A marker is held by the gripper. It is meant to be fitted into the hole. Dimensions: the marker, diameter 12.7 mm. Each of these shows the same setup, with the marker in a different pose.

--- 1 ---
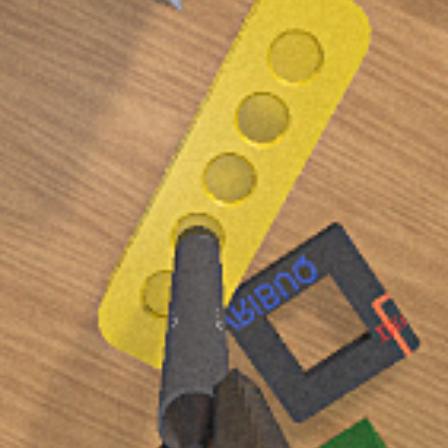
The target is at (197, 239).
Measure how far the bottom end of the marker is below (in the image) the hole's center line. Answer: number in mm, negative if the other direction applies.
0.0
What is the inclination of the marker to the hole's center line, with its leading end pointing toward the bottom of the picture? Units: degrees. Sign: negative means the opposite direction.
0
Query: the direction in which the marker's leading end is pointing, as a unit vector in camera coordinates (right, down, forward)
[0.00, -0.20, 0.98]

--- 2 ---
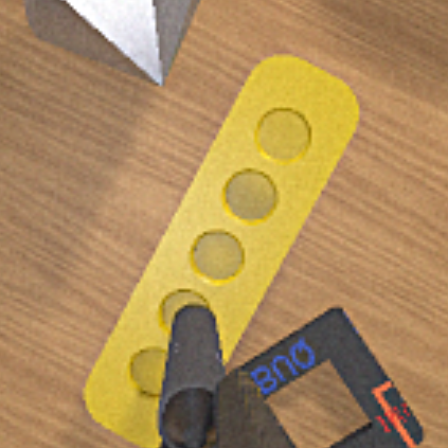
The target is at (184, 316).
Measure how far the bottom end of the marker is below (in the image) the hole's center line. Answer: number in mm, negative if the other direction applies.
+1.6
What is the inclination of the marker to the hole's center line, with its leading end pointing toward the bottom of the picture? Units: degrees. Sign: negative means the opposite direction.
+5
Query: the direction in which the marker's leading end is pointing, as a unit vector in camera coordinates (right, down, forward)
[-0.01, -0.01, 1.00]

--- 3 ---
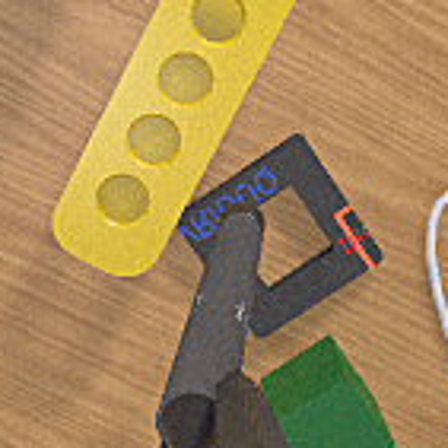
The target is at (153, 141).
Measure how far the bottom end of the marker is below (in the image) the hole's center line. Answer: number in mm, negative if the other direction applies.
+21.2
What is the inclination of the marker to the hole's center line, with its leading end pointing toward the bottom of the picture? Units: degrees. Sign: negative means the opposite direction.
-3
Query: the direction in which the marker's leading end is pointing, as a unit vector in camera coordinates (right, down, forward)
[0.11, -0.26, 0.96]

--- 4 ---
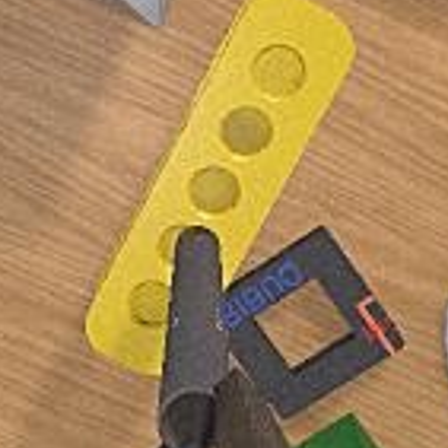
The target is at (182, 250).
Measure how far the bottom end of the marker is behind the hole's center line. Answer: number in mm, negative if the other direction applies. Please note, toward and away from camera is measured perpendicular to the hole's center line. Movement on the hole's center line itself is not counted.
-5.3
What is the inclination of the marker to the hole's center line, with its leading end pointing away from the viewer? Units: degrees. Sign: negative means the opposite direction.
+4
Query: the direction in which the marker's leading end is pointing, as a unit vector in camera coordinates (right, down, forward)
[0.00, -0.20, 0.98]

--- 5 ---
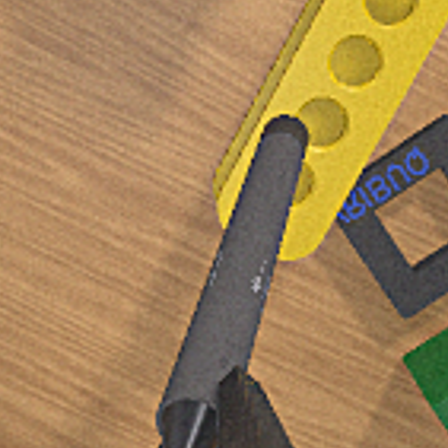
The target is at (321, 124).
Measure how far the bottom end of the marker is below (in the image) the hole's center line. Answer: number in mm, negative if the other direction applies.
+0.1
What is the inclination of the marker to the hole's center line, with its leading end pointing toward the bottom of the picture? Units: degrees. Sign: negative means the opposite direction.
-14
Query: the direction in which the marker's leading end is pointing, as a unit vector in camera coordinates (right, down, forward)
[0.20, -0.46, 0.86]

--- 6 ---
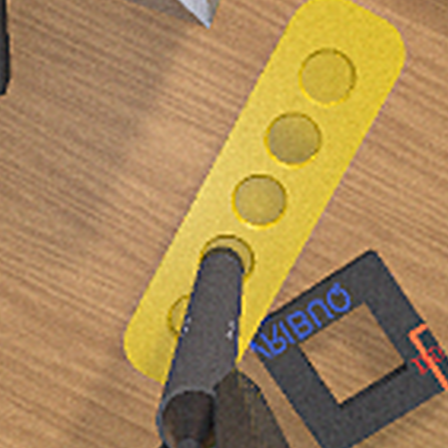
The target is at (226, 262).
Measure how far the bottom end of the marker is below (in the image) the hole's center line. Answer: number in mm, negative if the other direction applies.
+1.1
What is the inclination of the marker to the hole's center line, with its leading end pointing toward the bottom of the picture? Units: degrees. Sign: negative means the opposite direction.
0
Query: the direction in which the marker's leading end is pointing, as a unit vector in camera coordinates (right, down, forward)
[0.06, -0.15, 0.99]

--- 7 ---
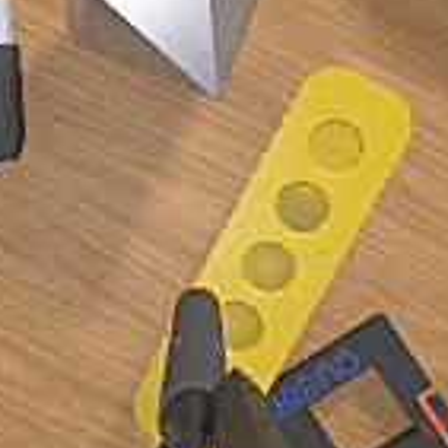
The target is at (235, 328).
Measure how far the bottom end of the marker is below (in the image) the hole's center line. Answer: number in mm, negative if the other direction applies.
-6.4
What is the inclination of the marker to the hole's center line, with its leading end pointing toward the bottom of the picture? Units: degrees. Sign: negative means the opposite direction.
+5
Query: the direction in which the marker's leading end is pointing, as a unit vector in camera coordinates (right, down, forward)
[0.00, -0.05, 1.00]

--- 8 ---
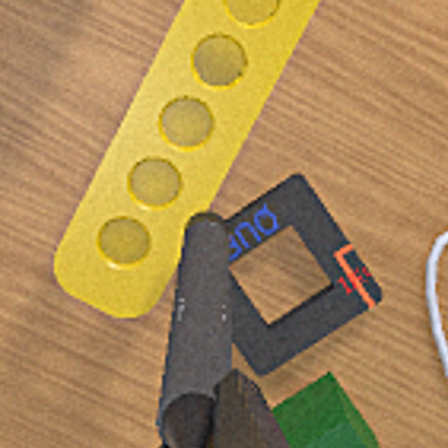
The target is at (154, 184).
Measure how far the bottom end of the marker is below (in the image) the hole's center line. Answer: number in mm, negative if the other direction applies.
+11.8
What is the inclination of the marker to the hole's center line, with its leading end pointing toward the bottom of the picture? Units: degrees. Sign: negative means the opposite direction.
-2
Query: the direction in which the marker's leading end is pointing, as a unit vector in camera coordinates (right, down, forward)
[0.02, -0.24, 0.97]
